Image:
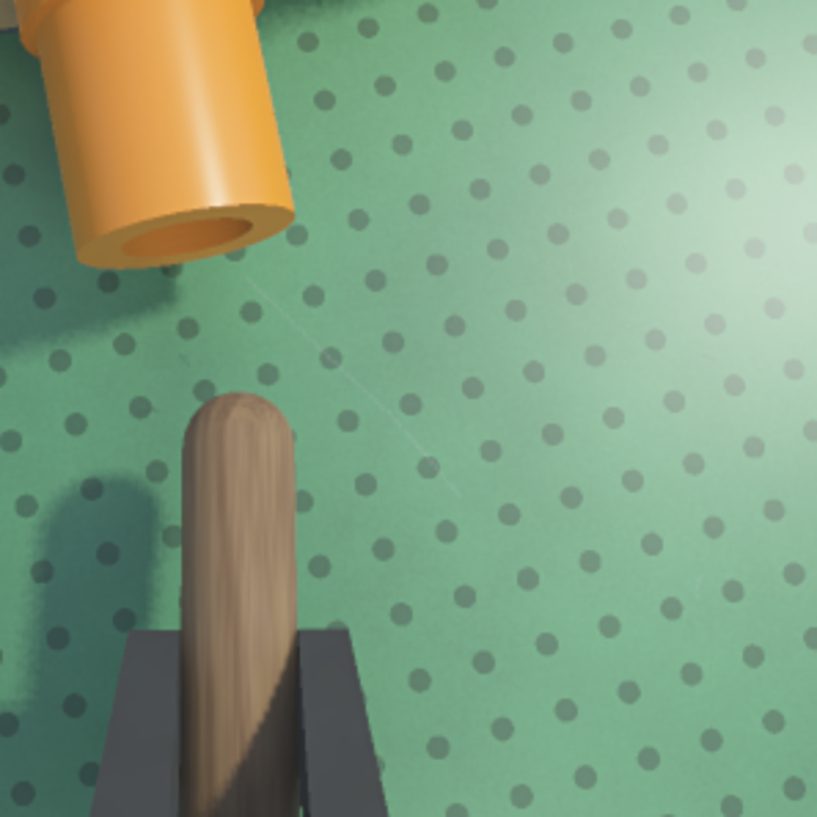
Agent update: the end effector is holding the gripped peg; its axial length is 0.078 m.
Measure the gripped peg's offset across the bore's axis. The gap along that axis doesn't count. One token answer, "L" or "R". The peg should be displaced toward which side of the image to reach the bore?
L
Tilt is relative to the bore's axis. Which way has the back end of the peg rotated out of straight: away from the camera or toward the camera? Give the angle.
Toward the camera, 7.1°
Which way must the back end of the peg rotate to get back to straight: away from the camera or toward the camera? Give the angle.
Away from the camera, 7.1°
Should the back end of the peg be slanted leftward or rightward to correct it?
It should be slanted rightward.
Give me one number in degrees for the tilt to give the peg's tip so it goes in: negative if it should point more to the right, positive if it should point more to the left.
+10.9°
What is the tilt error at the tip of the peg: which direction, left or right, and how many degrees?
Right, 10.9°
